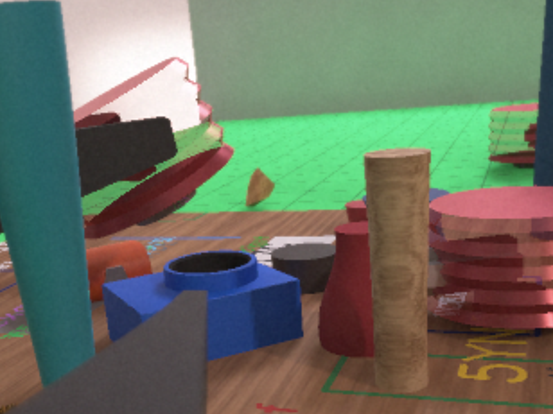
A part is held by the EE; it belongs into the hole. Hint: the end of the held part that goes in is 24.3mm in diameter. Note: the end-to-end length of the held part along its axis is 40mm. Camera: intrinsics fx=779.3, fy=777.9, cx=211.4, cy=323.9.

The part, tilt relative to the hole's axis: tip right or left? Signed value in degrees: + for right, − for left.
23

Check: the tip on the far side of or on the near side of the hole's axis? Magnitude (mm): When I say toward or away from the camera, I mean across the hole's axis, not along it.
Hard to tell from this view: probably between 11.0 mm to the near side and 0.0 mm. A closer look or another angle would help.

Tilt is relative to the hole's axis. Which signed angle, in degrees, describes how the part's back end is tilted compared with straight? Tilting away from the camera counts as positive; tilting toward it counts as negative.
-4°

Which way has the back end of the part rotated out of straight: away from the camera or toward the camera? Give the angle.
Toward the camera, 4°
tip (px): [166, 207]
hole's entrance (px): [209, 261]
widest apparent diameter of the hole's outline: 78 px
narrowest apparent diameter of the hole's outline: 19 px
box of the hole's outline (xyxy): [171, 252, 248, 272]
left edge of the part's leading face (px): [136, 223]
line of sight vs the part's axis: 77°
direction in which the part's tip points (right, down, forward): [0.48, 0.80, 0.37]
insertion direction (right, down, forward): [0.10, 0.94, 0.32]
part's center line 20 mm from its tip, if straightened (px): [159, 146]
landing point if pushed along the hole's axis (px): [173, 268]
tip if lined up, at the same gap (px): [203, 201]
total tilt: 23°
